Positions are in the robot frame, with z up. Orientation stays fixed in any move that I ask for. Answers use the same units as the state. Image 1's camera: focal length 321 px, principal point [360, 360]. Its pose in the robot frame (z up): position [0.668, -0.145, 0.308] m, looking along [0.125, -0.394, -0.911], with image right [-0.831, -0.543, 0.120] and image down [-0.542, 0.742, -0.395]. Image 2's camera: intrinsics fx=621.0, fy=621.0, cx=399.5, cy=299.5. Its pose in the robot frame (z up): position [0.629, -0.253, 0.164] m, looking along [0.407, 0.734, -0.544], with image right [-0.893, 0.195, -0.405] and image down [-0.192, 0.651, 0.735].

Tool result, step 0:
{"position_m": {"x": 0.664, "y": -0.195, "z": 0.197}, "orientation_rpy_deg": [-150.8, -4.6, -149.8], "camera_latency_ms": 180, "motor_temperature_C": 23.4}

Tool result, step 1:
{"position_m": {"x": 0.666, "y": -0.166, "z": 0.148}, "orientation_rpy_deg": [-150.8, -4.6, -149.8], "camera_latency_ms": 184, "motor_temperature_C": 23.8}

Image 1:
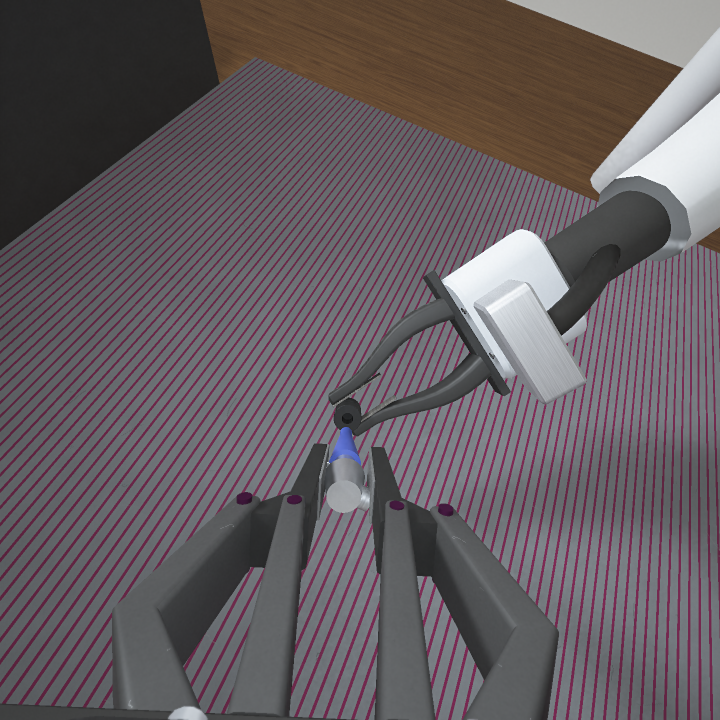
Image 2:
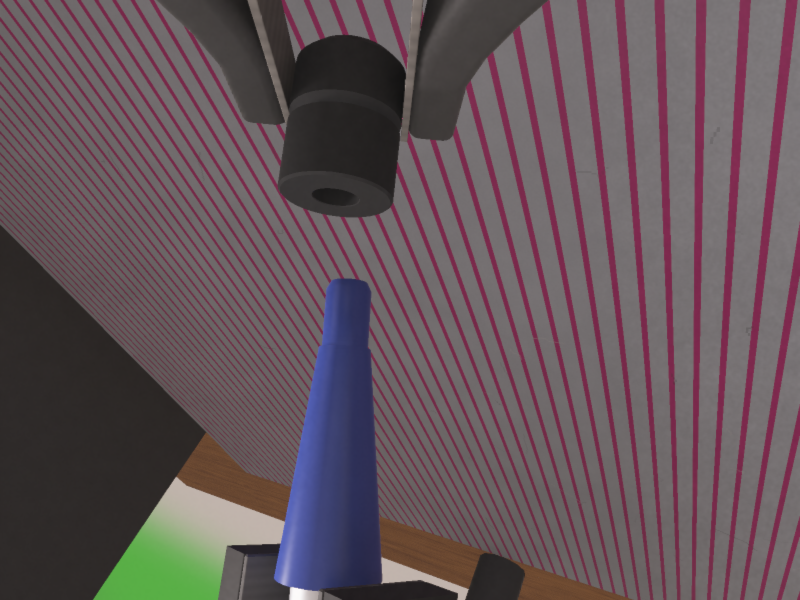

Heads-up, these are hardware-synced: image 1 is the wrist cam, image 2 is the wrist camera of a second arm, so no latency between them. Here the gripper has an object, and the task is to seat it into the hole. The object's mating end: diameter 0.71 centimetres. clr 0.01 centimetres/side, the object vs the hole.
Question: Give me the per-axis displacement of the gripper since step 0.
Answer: {"x": 0.002, "y": 0.029, "z": -0.049}

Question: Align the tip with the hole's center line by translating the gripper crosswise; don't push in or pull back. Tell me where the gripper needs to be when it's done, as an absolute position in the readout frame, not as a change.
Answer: {"x": 0.668, "y": -0.170, "z": 0.150}
